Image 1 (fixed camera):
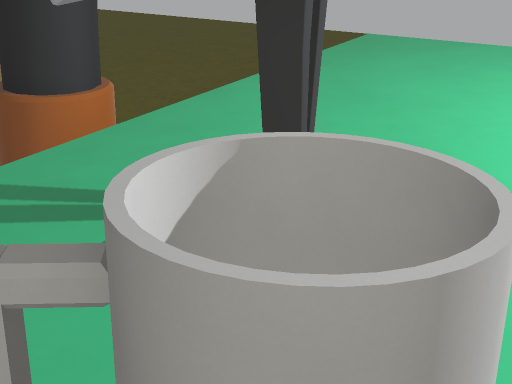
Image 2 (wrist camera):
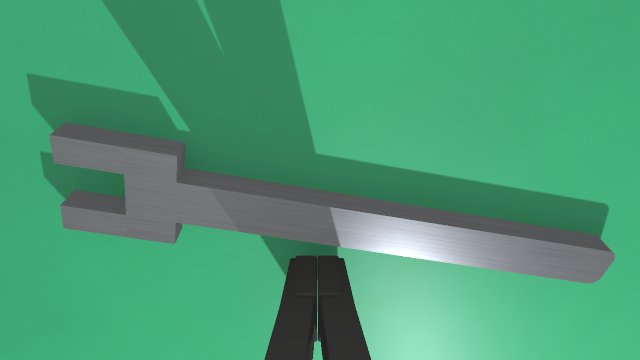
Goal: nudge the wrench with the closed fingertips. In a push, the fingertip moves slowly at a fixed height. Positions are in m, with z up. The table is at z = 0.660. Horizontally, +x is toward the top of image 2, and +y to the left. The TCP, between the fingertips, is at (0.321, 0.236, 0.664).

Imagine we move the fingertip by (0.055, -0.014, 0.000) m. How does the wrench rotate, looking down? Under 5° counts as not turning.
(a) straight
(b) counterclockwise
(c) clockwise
b

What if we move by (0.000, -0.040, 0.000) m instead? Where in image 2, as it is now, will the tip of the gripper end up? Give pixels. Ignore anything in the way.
(436, 278)
